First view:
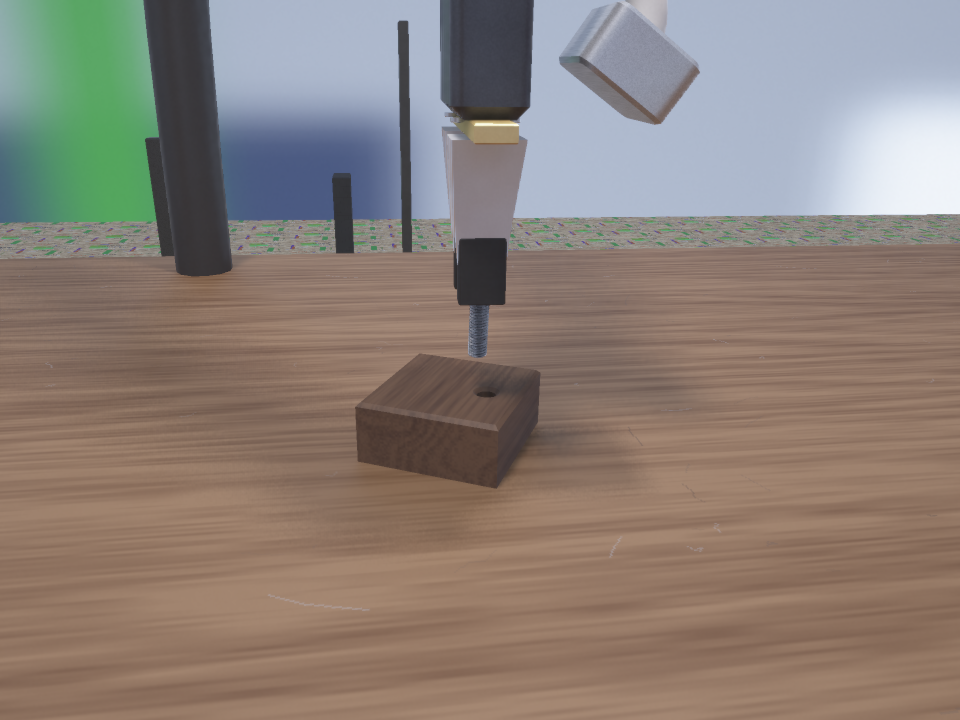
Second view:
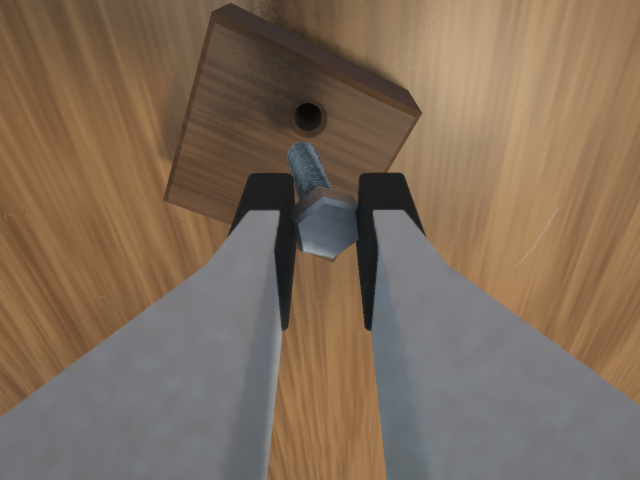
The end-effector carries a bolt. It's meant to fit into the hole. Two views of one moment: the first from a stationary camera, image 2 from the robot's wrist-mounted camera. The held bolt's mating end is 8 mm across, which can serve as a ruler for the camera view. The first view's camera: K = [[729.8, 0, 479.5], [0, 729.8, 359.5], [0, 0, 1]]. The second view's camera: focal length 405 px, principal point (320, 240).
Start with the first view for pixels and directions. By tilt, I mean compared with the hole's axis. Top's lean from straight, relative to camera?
11° toward the camera.

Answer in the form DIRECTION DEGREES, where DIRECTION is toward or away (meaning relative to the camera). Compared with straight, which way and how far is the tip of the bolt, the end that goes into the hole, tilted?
away 11

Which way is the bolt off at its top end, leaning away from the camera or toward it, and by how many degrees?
Toward the camera, 11°

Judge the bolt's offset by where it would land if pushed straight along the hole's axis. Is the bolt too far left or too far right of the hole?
left

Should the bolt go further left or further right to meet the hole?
right

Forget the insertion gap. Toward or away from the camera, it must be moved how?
Toward the camera

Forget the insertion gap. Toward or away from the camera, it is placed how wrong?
Too far away from the camera

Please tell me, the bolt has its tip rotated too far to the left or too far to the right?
Too far to the left.

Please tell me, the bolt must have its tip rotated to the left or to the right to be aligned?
To the right.
